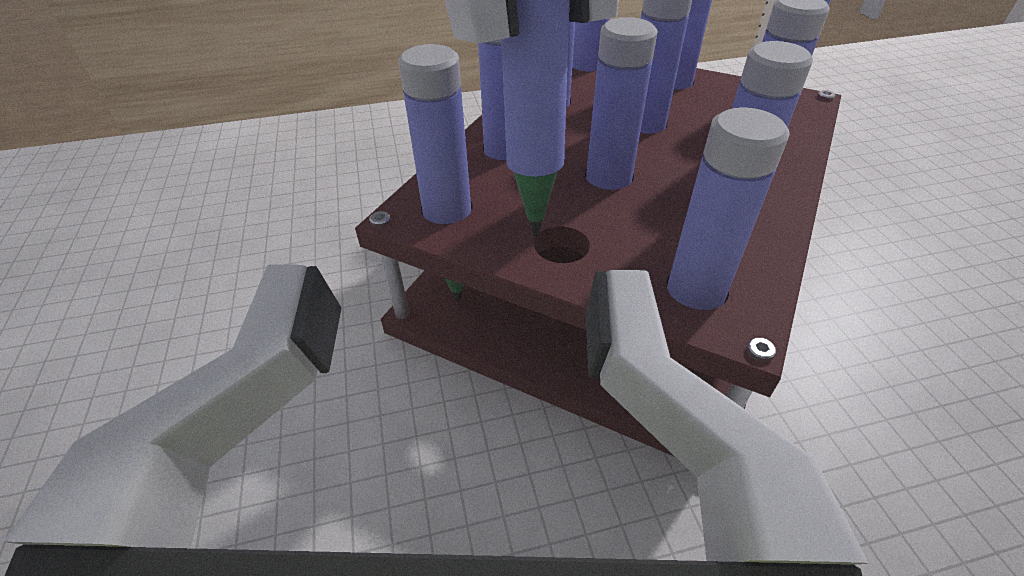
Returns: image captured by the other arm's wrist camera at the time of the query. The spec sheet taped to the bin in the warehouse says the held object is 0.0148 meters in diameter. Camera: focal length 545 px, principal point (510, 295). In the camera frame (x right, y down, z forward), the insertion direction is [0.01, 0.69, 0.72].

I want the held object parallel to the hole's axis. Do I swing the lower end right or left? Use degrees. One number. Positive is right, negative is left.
-1

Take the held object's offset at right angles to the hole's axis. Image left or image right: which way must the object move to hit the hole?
Image right

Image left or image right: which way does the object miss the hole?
Image left

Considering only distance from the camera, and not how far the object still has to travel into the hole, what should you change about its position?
Move it closer to the camera

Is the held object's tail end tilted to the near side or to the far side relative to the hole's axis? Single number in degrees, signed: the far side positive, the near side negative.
4
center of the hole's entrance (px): (561, 244)
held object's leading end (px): (535, 234)
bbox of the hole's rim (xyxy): [533, 226, 590, 263]
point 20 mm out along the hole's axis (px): (566, 184)
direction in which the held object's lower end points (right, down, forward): [0.03, 0.74, 0.67]

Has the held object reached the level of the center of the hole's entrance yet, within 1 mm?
yes
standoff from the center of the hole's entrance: 0.6 mm
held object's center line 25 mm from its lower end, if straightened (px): (537, 158)
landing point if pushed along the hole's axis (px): (535, 236)
